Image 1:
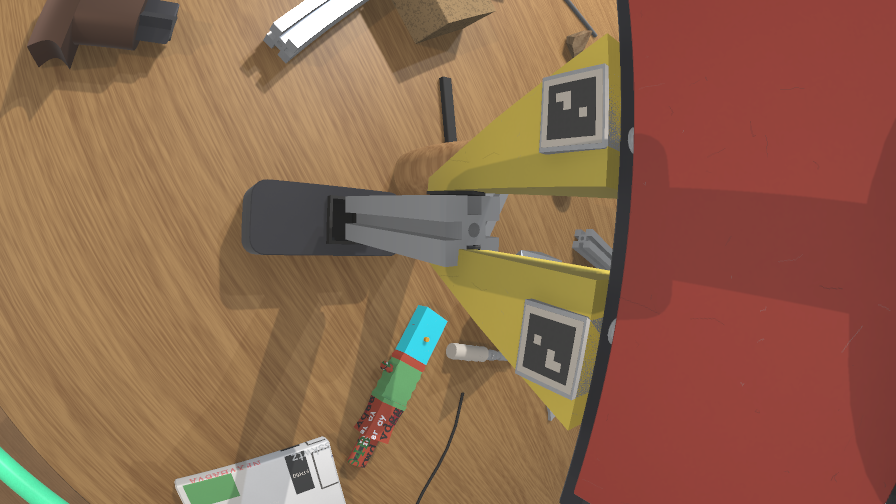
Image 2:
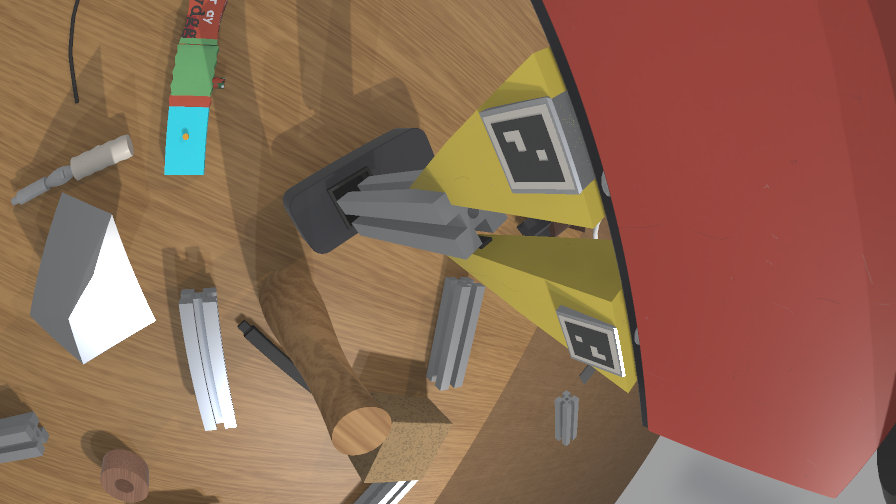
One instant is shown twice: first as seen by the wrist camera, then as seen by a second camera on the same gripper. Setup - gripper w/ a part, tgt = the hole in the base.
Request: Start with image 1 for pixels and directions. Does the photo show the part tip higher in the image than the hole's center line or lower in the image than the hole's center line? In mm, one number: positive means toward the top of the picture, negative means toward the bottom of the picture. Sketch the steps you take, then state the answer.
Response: Leading end at (365,217), hole at (351,220)
Gap along the axis ≈ 11.3 mm
Pushed straight in, it lands at (354,218)
Its miss has a component of 1.1 px toward the top of the picture
Scale that way ≈ 2.01 px/mm
Offset = 1.1 / 2.01 = 0.5 mm
Answer: 0.5
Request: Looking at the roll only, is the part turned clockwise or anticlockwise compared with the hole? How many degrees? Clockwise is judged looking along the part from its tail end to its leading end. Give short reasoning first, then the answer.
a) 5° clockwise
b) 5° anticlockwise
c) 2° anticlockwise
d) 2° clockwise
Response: Across its leading end, its midline runs from (365,196) to (365,238)
Matched to the hole, that would run from (366,196) to (363,238)
So it's rolled about 5° anticlockwise
Answer: b
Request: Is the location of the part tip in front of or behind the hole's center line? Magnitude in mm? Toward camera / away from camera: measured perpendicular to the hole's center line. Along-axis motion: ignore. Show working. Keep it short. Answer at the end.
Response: Image 1: leading end at (365,217), hole at (351,220)
Image 2: leading end at (364,205), hole at (358,198)
Let g be the gap along the axis, d the offset away from image 1's camera, and s the offset downward in image 1
s ≈ -0.6 mm
In image 1 it looks 6.8 mm out along the axis: 0.45 g + 0.89 d = 6.8
In image 2 it looks 3.9 mm out along the axis: 0.38 g - 0.41 d - 0.83 s = 3.9
Solving: g = 11.1 mm, d = 2.0 mm
Answer: behind, 2.0 mm
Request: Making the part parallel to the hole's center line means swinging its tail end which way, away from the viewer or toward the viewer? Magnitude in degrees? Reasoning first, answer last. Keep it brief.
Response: Leading end at (365,217)
50 mm back along its center line: (418,223)
If it were straight, that would be at (430,208)
The difference has a component of 12.6 px toward the viewer
At about 2.18 px/mm, that's 12.6 / 2.18 = 5.8 mm
Its tail end leans asin(5.8 / 50) = 7° that way, so its leading end points away from the viewer
Answer: away, 7°
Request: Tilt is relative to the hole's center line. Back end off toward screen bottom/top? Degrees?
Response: Toward screen bottom, 6°
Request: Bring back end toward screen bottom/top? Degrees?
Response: Toward screen top, 6°
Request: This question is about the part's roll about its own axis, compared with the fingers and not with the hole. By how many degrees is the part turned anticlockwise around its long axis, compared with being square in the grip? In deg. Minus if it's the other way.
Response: 5
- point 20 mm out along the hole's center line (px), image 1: (370,217)
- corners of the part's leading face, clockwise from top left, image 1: (345,196), (384,196), (384,237), (345,239)
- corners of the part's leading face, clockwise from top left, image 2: (336,201), (368,176), (390,209), (360,235)
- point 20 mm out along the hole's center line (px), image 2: (373,205)
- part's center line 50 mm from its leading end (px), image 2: (418,208)
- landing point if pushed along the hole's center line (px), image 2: (356,202)
